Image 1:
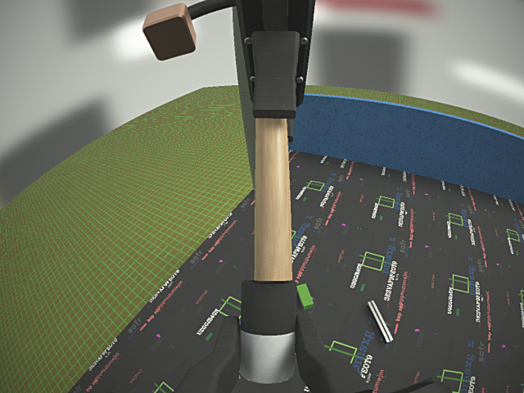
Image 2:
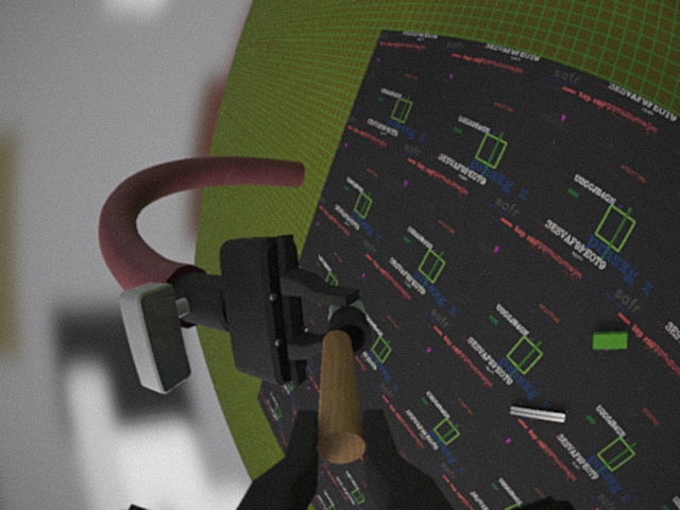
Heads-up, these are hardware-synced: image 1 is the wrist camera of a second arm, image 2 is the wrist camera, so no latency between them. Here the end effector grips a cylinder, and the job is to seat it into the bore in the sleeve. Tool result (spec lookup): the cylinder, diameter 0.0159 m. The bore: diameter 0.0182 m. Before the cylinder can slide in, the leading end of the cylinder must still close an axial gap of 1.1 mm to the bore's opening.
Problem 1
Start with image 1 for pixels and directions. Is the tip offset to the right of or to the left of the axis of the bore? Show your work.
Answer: Tip at x=273, y=280, bore at x=269, y=281
Gap along the axis ≈ 1.1 mm
Pushed straight in, it lands at x=273, y=282
Its miss has a component of 3.9 px right
Scale that way ≈ 2.29 px/mm
Offset = 3.9 / 2.29 = 1.7 mm
So: Right

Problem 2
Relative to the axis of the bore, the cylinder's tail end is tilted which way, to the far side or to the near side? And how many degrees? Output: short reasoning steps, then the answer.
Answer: If it were straight, the cylinder would be seen about 87° from end-on
It's seen about 87° from end-on
Its tail end leans 87 - 87 = 0°
So: 0 deg

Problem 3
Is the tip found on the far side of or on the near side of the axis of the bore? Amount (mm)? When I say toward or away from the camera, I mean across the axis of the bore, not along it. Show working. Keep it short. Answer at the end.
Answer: Image 1: tip at x=273, y=280, bore at x=269, y=281
Image 2: tip at x=337, y=342, bore at x=350, y=338
Let g be the gap along the axis, d the offset away from image 1's camera, and s the offset to the right in image 1
s ≈ 1.7 mm
In image 1 it looks 0.7 mm out along the axis: 1.0 g + 0.06 d = 0.7
In image 2 it looks -7.6 mm across the axis (right is positive): 1.0 d - 0.09 s = -7.6
Solving: g = 1.1 mm, d = -7.4 mm
So: Near side, 7.4 mm

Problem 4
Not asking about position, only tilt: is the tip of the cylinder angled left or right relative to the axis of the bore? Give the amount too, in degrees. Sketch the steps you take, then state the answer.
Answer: Tip at x=273, y=280
50 mm back along its center line: x=272, y=170
If it were straight, that would be at x=274, y=169
The difference has a component of 2.4 px left
At about 2.13 px/mm, that's 2.4 / 2.13 = 1.1 mm
Its tail end leans asin(1.1 / 50) = 1° that way, so its tip points right
So: Right, 1 deg
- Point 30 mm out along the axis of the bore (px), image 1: x=270, y=217
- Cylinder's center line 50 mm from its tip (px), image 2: x=338, y=391
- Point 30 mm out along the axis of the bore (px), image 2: x=353, y=365
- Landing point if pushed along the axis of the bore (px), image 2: x=337, y=342
